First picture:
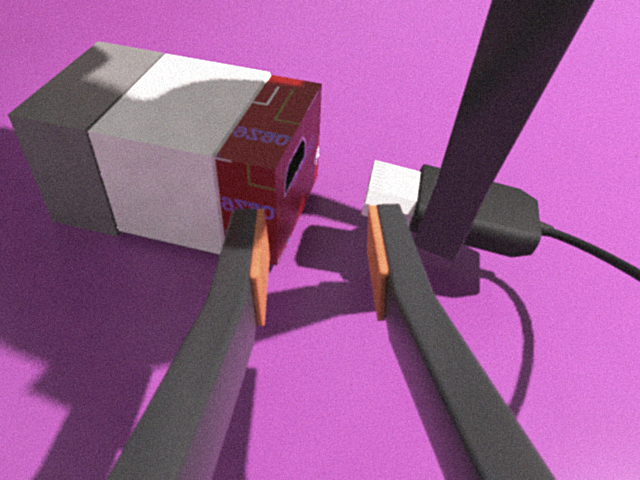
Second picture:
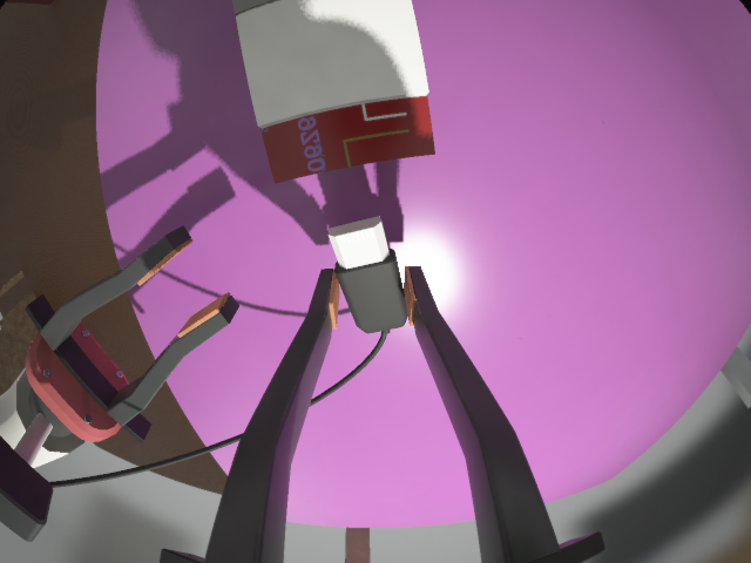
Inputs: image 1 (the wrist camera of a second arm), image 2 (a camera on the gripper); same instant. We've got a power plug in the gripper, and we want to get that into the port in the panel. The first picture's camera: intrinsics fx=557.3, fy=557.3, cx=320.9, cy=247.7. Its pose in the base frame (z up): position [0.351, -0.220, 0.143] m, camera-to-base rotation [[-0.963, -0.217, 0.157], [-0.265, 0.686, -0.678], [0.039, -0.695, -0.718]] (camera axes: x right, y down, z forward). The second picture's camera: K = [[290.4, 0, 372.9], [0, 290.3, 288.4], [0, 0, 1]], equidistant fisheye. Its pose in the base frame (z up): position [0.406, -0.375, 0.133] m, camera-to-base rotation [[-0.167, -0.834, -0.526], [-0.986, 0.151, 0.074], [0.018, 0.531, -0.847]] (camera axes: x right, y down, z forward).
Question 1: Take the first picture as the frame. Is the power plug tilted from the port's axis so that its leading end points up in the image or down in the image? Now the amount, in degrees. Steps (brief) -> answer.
Leading end at (368, 184)
50 mm back along its center line: (516, 222)
If it were straight, that would be at (523, 215)
The difference has a component of 8.4 px down in the image
At about 3.14 px/mm, that's 8.4 / 3.14 = 2.7 mm
Its tail end leans asin(2.7 / 50) = 3° that way, so its leading end points up in the image
Answer: 3° up
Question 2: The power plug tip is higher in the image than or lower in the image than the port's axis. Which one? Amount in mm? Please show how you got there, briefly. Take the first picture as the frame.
Leading end at (368, 184), port at (295, 163)
Gap along the axis ≈ 25.1 mm
Pushed straight in, it lands at (295, 169)
Its miss has a component of 6.0 px down in the image
Scale that way ≈ 3.02 px/mm
Offset = 6.0 / 3.02 = 2.0 mm
Answer: 2.0 mm lower
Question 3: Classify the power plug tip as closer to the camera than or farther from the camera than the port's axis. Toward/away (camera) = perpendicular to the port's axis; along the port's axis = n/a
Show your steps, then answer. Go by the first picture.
The first picture: leading end at (368, 184), port at (295, 163)
The second picture: leading end at (354, 226), port at (338, 164)
Let g be the gap along the axis, d the offset away from the first picture's camera, and s the offset downward in the first picture
s ≈ 2.0 mm
In the first picture it looks 24.9 mm out along the axis: 0.97 g + 0.23 d = 24.9
In the second picture it looks 0.8 mm across the axis (right is positive): 0.85 d - 0.53 s = 0.8
Solving: g = 25.2 mm, d = 2.2 mm
Answer: farther
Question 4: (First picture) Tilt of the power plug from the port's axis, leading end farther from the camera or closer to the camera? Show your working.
If it were straight, the power plug would be seen about 84° from end-on
It's seen about 92° from end-on
Its tail end leans 92 - 84 = 8° farther from the camera, so its leading end points closer to the camera
Answer: closer
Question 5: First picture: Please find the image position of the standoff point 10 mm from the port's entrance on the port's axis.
(324, 168)
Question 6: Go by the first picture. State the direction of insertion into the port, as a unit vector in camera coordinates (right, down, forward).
[-0.96, -0.22, 0.16]
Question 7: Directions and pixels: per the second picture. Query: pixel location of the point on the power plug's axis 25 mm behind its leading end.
(369, 276)
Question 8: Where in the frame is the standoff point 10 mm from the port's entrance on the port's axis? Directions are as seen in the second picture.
(344, 191)
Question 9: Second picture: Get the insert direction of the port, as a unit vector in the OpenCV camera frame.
[-0.17, -0.83, -0.53]
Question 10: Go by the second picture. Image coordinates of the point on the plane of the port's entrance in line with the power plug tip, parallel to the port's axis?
(341, 163)
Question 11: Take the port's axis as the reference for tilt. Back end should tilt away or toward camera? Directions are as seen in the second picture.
toward
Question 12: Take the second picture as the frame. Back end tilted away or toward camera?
away
